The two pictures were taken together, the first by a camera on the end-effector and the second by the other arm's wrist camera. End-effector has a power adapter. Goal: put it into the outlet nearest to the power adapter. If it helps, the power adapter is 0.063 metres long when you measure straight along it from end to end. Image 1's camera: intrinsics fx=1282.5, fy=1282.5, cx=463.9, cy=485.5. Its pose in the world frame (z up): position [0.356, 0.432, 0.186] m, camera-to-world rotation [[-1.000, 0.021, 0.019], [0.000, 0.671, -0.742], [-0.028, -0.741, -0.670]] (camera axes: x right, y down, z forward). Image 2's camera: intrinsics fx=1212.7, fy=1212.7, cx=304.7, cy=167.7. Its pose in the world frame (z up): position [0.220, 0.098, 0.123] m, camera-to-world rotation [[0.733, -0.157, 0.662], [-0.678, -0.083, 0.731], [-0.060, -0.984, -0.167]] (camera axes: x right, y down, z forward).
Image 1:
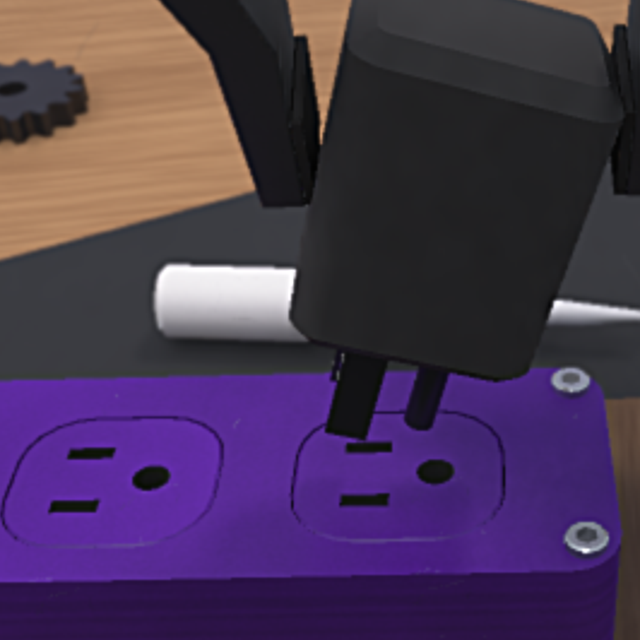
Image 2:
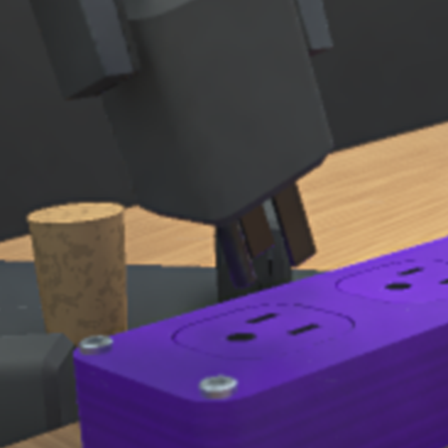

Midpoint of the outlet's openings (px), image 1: (398, 472)
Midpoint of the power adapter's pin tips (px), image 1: (380, 415)
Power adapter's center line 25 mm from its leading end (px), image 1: (419, 280)
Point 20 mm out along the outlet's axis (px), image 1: (390, 372)
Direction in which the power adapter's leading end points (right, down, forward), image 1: [-0.26, 0.72, 0.64]
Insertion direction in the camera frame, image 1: [0.03, 0.74, 0.67]
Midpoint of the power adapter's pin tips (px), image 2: (265, 268)
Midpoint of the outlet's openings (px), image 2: (263, 329)
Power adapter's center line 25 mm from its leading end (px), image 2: (230, 156)
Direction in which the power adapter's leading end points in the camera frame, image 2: [0.26, 0.90, 0.36]
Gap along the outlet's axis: 12 mm
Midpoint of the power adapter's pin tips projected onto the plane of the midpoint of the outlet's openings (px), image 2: (269, 326)
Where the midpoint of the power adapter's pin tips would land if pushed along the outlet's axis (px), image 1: (385, 475)
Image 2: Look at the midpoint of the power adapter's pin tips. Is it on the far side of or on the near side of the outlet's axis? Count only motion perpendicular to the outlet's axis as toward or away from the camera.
Far side
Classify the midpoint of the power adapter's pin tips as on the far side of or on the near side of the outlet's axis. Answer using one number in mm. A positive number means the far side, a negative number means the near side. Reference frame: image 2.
2
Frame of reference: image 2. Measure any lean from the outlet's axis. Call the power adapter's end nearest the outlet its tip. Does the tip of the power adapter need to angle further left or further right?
Further left
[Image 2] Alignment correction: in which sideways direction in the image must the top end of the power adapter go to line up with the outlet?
Right
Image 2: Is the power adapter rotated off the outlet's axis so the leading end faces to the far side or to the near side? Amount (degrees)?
Far side, 11 degrees
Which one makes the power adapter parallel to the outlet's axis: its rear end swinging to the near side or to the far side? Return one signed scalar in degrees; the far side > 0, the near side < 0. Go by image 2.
11
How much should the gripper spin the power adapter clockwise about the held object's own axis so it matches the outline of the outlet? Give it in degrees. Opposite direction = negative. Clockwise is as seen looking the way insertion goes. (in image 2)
1
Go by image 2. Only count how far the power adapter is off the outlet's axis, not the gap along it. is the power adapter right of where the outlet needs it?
yes
